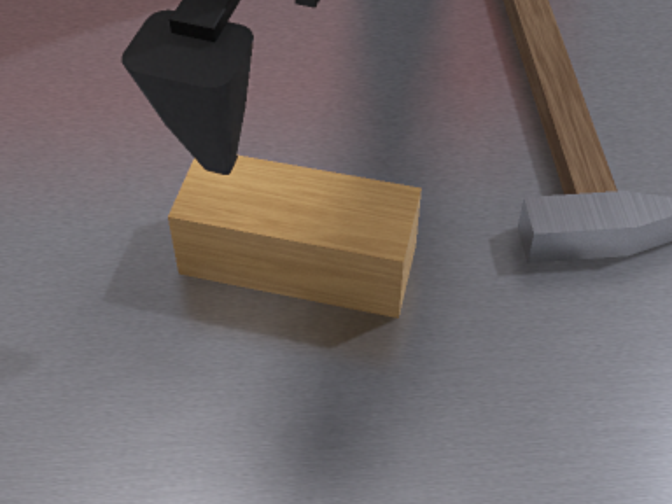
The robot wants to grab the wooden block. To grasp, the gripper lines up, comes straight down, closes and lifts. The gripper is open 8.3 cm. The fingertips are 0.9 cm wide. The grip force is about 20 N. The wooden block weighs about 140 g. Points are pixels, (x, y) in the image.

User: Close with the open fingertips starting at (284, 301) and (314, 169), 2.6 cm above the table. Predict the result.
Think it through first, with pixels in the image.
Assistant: Way in: clear.
The fingers overlap it by 2.0 cm from their tips.
Width at the pads: 4.5 cm
Once gripped, the pads press on it about 5° from head-on.
Weight: about 140 g
Center of mass: (297, 232), 0.2 cm horizontally from the middle of where it's gripped
The pads can hold that.
Answer: It's held firmly, and lifts cleanly.
